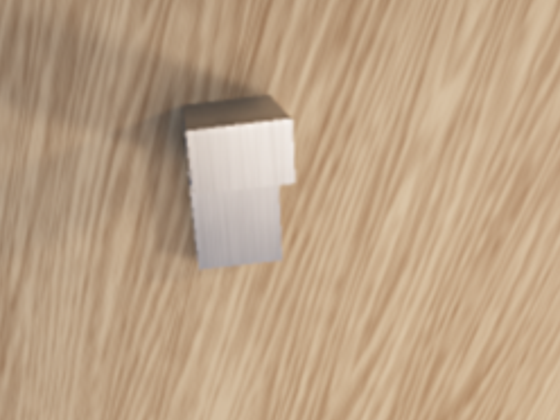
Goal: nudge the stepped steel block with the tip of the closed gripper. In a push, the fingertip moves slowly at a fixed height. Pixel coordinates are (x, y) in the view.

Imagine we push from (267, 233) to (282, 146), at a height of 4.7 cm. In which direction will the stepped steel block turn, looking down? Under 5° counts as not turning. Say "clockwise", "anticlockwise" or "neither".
anticlockwise
